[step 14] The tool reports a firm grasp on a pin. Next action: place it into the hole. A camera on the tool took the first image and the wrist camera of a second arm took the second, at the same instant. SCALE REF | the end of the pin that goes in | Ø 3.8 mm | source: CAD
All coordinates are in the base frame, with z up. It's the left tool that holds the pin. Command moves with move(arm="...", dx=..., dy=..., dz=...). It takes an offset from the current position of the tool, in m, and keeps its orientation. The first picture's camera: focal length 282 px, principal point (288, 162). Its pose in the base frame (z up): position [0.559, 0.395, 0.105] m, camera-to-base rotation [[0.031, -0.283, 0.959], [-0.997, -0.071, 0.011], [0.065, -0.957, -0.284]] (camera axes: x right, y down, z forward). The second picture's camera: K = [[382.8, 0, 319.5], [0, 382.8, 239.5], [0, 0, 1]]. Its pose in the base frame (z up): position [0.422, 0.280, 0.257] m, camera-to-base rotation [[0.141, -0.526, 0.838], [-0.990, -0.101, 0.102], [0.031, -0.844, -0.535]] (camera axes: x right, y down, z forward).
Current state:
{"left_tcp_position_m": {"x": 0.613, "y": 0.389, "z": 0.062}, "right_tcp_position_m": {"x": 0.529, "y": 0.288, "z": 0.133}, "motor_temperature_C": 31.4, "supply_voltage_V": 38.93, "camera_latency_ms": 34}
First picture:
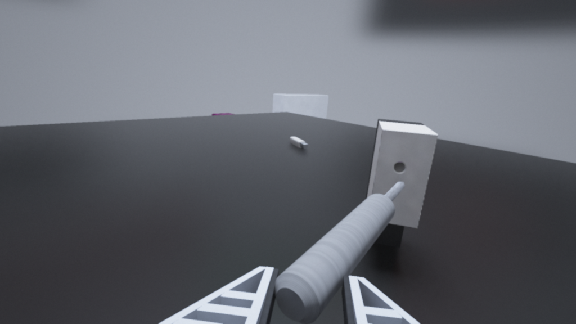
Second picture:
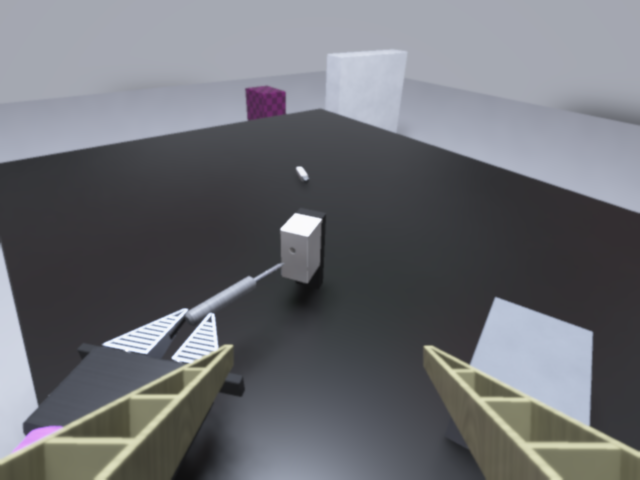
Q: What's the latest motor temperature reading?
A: 31.4 C
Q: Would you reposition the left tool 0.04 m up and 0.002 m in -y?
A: move(arm="left", dx=0.000, dy=-0.002, dz=0.040)
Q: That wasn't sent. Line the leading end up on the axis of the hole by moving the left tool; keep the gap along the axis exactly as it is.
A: move(arm="left", dx=0.000, dy=0.000, dz=0.002)
